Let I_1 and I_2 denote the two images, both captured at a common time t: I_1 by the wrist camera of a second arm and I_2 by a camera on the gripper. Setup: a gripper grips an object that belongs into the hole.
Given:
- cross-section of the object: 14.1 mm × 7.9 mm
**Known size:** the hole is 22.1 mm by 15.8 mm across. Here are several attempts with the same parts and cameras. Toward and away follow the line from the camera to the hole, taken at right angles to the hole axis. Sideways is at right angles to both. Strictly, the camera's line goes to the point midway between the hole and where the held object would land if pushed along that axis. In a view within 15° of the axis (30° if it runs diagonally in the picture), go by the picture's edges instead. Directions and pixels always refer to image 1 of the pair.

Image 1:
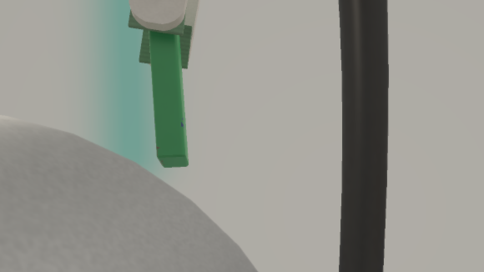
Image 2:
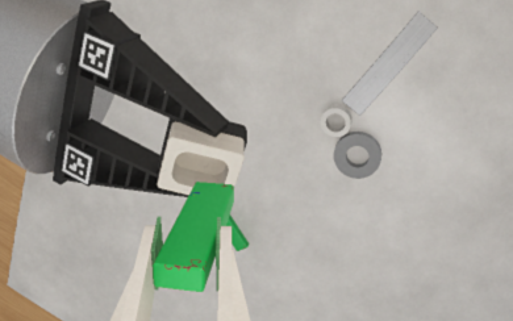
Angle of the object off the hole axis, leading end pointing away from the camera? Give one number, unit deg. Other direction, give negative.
7

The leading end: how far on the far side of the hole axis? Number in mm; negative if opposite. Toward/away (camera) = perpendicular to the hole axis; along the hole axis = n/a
8

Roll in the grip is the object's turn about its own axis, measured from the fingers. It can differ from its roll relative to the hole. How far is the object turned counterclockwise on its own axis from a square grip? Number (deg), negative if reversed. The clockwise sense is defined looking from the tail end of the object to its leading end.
-1

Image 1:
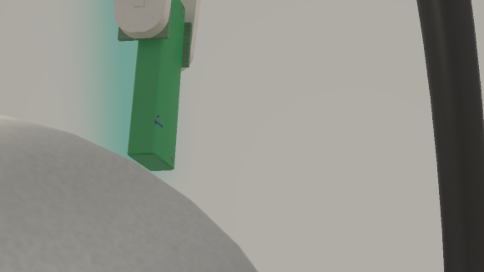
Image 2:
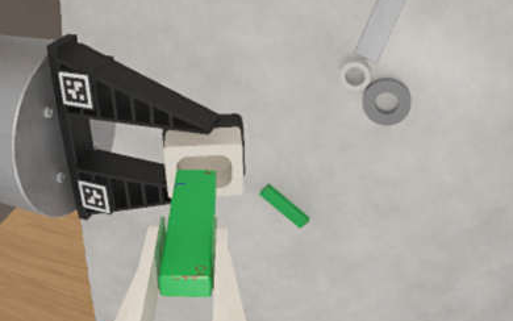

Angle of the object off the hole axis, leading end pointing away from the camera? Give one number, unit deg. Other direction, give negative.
2

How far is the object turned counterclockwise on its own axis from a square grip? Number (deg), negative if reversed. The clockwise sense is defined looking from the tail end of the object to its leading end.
0

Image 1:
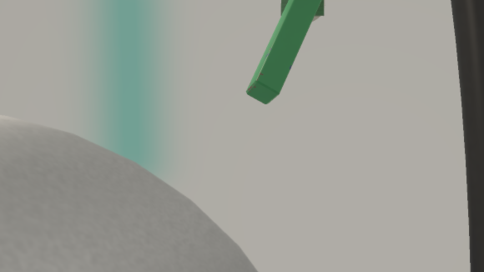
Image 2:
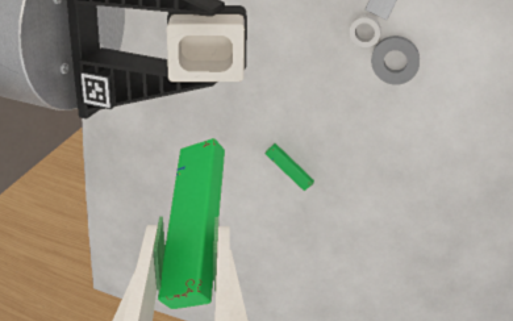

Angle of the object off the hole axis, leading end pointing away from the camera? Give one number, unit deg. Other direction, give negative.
9

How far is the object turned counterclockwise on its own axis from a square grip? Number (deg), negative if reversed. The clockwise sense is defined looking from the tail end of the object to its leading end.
30
